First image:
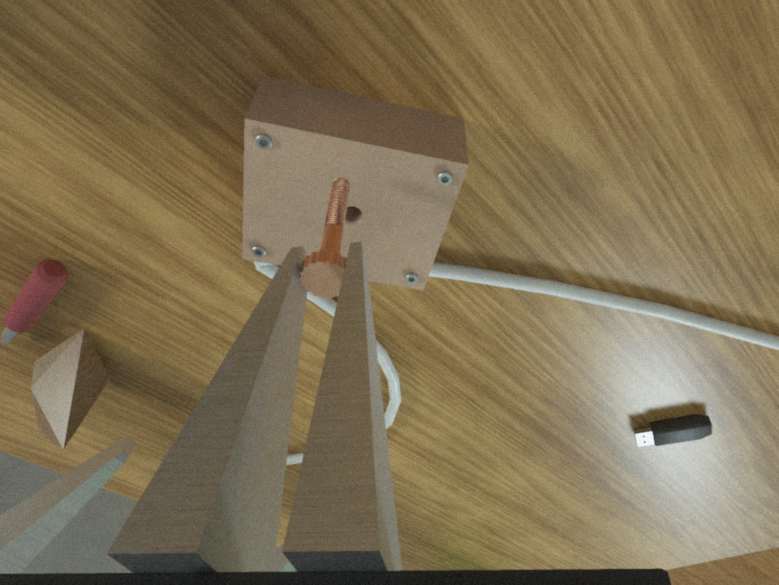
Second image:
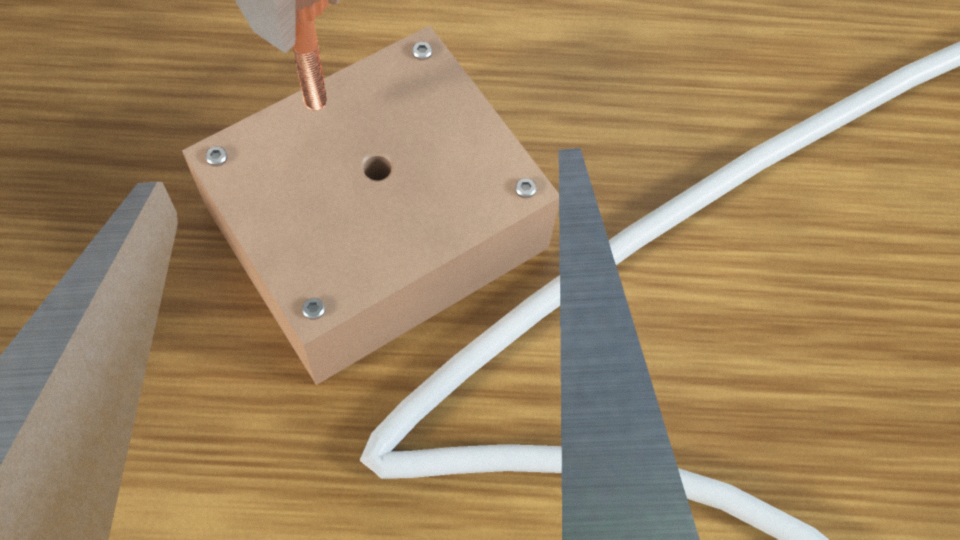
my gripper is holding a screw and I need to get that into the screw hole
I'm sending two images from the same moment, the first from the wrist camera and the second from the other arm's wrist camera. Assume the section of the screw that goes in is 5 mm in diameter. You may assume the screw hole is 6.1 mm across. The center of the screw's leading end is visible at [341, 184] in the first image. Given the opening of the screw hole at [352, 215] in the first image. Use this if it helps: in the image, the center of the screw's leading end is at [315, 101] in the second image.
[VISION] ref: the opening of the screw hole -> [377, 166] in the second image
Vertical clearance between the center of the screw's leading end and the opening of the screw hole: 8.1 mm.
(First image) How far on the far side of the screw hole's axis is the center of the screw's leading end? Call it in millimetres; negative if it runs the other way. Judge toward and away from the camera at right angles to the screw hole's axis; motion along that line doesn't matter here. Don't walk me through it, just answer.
-16.5

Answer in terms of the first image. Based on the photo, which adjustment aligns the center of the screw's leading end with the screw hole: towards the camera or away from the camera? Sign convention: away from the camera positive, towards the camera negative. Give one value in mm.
16.5
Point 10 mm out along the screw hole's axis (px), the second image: [374, 142]
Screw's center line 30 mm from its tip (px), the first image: [329, 257]

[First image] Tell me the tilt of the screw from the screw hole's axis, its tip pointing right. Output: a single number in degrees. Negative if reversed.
0
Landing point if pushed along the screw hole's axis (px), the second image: [319, 121]
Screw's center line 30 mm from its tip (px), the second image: [299, 11]

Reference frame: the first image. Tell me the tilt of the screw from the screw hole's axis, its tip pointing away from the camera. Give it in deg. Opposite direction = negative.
0
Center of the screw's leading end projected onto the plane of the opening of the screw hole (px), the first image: [344, 167]
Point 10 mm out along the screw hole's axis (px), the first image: [349, 236]

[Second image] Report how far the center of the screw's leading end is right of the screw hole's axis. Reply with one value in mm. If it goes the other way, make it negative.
-11.1
